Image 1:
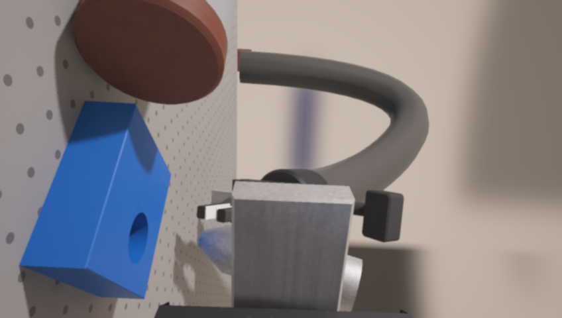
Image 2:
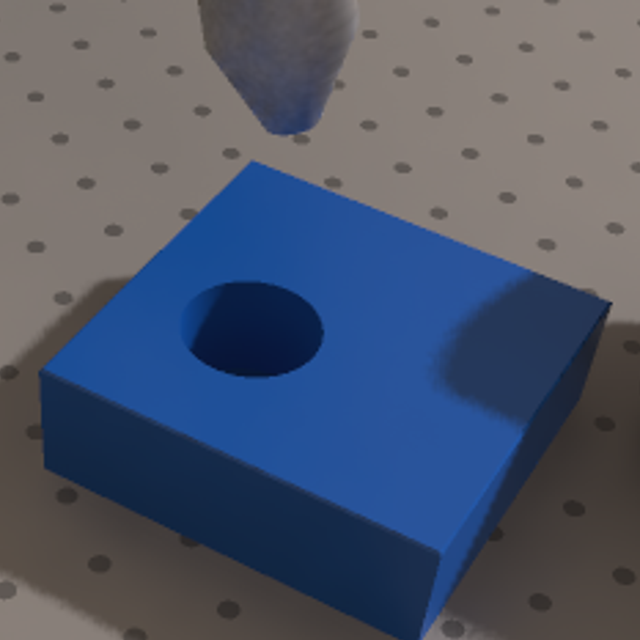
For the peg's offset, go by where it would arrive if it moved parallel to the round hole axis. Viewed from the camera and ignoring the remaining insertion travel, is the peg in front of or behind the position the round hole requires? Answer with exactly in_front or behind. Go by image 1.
in_front
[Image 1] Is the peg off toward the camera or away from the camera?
toward the camera
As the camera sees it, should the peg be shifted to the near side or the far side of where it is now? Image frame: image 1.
the far side
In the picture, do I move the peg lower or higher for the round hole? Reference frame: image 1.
Move it lower in the picture.
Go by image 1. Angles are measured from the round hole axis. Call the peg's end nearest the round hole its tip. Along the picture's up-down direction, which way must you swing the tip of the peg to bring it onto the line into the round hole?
Downward
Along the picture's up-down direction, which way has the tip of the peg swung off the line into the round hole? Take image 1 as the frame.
Upward
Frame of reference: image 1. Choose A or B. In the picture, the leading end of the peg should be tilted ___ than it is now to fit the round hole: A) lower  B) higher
A
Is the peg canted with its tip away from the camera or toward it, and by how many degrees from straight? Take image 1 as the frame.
Tip away from the camera, 8°
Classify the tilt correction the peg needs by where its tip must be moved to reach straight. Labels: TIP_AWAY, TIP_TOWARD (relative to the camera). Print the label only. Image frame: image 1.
TIP_TOWARD
